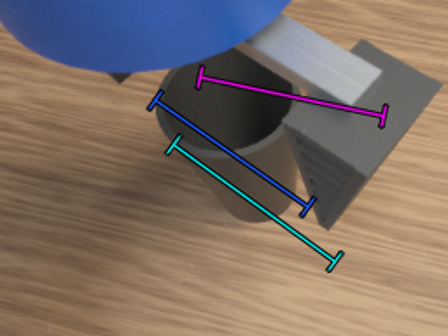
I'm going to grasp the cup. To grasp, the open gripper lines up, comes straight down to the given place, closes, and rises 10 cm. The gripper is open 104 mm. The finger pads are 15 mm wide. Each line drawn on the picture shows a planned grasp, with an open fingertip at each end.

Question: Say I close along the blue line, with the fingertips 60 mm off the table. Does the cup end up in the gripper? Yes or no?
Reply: Yes
